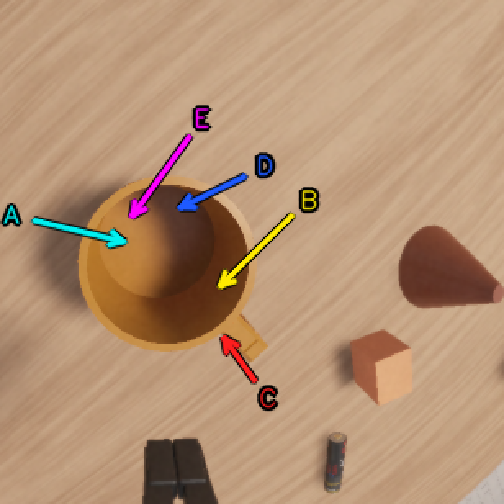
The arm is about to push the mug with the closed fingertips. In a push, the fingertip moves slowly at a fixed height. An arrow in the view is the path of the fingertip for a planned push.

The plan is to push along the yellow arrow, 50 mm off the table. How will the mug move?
It slides, and turns clockwise by about 25° (seen from above).
